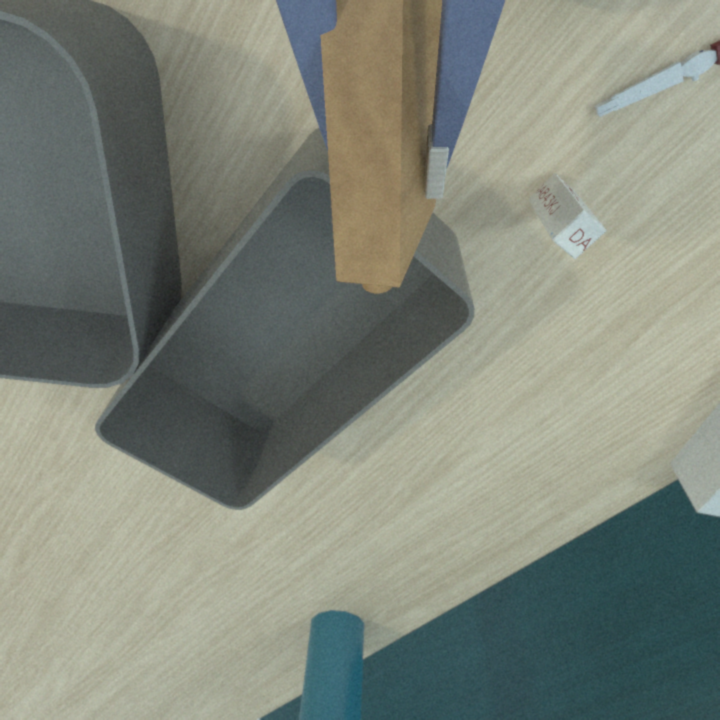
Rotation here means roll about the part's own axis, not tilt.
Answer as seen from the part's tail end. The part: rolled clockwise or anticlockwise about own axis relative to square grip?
Clockwise
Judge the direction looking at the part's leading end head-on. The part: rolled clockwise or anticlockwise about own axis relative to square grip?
Anticlockwise
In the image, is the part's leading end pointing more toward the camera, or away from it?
Away
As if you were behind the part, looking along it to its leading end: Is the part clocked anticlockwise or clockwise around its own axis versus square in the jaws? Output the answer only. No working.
Clockwise
